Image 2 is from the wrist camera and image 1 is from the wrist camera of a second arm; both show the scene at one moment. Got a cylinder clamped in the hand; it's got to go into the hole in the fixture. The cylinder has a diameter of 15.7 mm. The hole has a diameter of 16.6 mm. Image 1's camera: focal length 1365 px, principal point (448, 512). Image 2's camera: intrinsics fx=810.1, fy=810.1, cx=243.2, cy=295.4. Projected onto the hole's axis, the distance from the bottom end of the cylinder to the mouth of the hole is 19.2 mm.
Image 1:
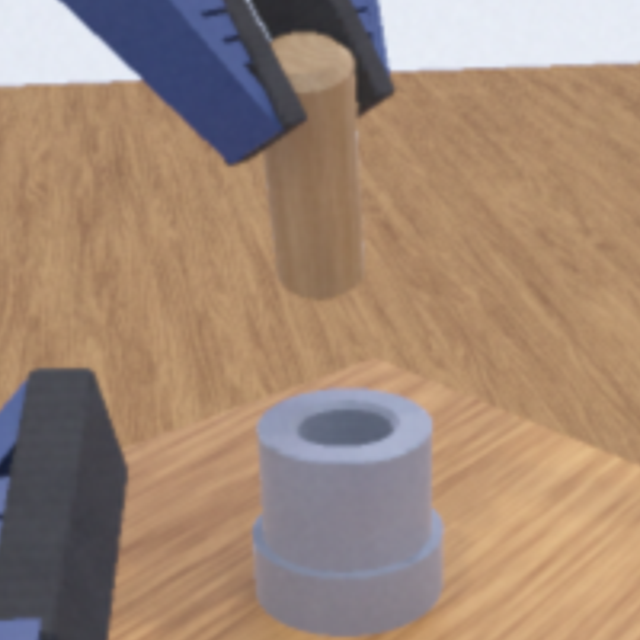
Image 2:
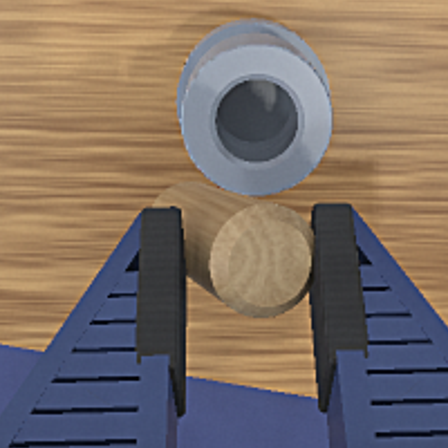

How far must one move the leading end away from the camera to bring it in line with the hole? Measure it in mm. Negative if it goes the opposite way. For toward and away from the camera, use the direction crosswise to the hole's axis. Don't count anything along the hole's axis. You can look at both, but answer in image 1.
-19.6
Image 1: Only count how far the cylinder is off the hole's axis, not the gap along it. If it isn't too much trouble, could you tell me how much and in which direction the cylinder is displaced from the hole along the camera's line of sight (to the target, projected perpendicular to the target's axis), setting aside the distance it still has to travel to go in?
19.6 mm away from the camera
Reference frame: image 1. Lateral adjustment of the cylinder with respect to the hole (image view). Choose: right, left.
Right
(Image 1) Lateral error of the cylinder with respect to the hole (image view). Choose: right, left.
Left
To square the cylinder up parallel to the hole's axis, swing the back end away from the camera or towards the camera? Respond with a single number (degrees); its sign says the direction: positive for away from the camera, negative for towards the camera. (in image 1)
20
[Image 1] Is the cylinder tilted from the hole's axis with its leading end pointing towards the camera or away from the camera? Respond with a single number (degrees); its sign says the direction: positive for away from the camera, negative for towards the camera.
20
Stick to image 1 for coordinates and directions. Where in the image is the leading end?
(322, 278)
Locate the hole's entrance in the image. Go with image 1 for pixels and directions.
(344, 422)
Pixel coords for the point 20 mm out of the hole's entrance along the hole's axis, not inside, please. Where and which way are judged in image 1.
(341, 313)
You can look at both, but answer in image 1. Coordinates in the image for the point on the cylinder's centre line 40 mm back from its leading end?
(304, 77)
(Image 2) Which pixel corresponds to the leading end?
(187, 223)
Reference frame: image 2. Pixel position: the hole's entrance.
(257, 122)
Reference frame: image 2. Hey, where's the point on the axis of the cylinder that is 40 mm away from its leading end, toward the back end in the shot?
(259, 259)
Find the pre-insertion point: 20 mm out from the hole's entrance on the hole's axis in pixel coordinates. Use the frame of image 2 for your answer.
(261, 145)
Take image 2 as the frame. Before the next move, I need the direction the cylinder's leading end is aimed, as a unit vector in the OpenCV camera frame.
[-0.31, -0.20, 0.93]
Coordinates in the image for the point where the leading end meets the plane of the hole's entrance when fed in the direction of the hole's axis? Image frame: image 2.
(191, 194)
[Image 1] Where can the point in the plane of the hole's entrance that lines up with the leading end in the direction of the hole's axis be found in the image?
(325, 378)
